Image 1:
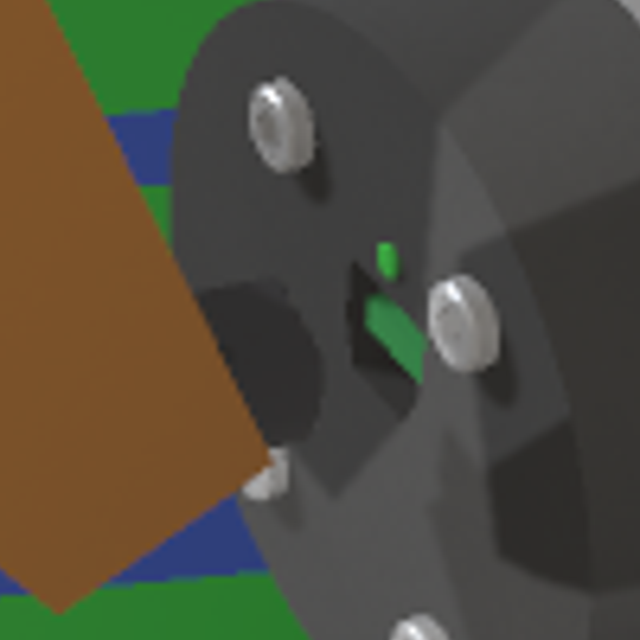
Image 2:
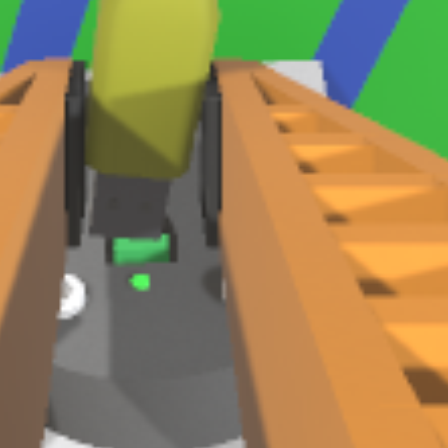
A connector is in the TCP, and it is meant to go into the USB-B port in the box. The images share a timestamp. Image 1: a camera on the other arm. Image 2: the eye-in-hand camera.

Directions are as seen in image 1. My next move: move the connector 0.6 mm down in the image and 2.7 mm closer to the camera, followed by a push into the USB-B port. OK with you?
Not yet. That move goes the wrong way. Tilt the connector's tail end 7° down in the image and 7° closer to the camera, pivoting on its leading end. Move the connector 0.6 mm down in the image and 2.7 mm farther from the camera. Then push it straight in.
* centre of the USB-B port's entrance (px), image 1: (383, 345)
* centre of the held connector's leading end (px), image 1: (299, 363)
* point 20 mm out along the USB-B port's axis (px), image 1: (84, 450)
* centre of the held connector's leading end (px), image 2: (124, 215)
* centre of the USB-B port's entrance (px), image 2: (140, 237)
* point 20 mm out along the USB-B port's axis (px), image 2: (129, 114)
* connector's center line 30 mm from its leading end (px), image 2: (157, 11)
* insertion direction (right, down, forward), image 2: [0.06, 0.78, 0.62]
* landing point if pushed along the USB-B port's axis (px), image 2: (128, 254)
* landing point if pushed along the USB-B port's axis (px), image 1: (398, 329)
